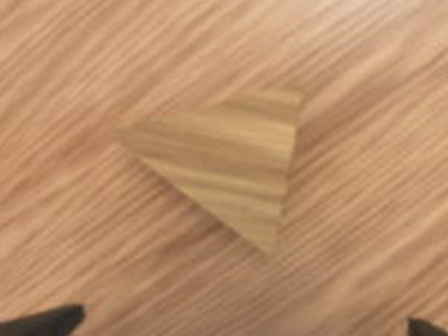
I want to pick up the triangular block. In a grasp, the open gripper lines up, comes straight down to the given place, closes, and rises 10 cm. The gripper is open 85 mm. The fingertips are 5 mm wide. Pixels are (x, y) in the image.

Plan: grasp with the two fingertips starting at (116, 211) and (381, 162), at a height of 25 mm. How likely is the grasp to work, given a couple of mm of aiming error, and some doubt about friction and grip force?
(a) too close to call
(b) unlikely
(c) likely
a
